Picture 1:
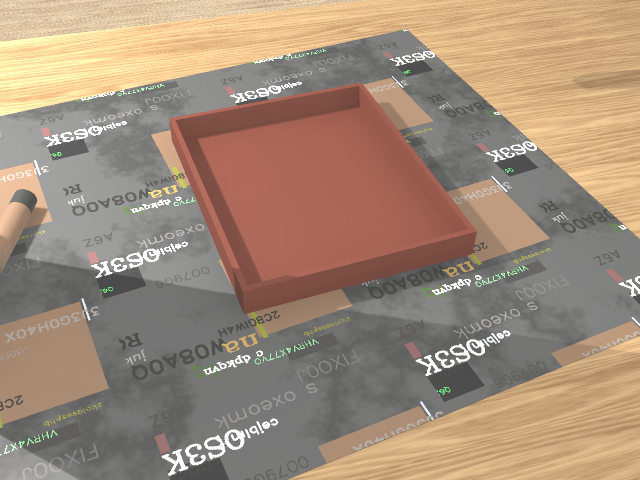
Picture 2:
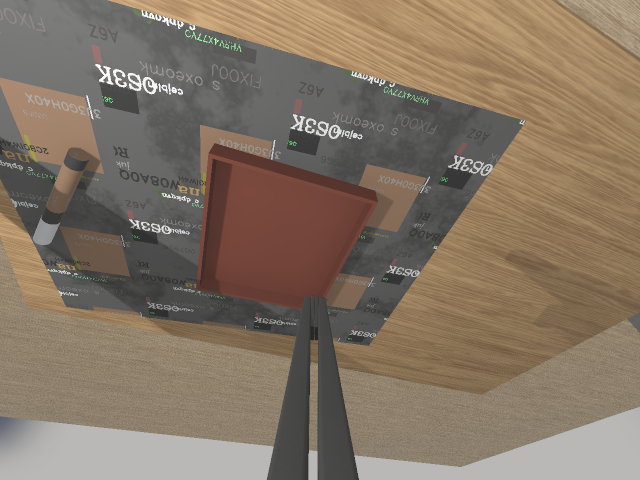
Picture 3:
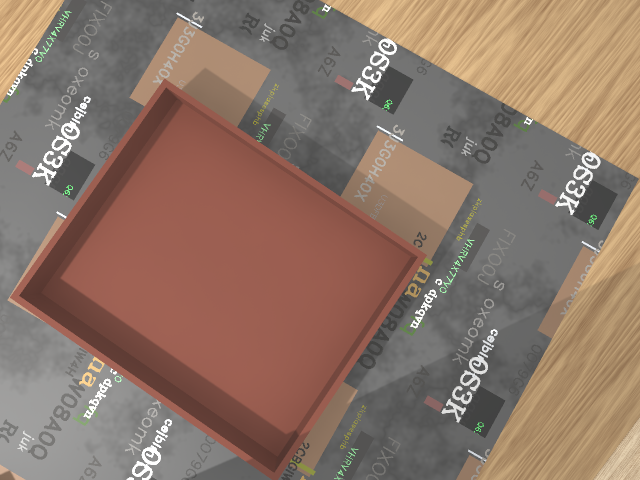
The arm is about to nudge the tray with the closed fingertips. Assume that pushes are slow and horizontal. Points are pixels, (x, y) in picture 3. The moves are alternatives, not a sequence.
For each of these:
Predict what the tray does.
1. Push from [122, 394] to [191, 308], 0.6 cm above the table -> It slides along with almost no turn.
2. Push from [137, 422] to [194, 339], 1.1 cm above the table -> It slides along with almost no turn.
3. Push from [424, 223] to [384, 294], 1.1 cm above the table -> It slides, and turns clockwise by about 15° (seen from above).
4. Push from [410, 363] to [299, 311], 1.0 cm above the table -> It slides along with almost no turn.
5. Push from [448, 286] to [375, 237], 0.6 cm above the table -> It slides, and turns counterclockwise by about 10° (seen from above).
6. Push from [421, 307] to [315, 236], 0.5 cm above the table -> It slides, and turns counterclockwise by about 20° (seen from above).
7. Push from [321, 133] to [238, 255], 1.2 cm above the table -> It slides along with almost no turn.
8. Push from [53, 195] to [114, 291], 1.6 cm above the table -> It slides, and turns counterclockwise by about 15° (seen from above).
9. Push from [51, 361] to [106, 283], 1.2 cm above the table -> It slides, and turns clockwise by about 10° (seen from above).
